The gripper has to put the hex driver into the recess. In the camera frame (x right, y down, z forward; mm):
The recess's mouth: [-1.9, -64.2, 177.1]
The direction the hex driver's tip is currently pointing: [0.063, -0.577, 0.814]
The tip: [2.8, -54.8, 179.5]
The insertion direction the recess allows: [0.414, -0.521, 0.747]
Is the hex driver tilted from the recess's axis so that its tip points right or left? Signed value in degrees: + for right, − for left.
-20.9
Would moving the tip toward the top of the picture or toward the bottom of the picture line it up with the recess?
Up
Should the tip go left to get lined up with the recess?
Yes
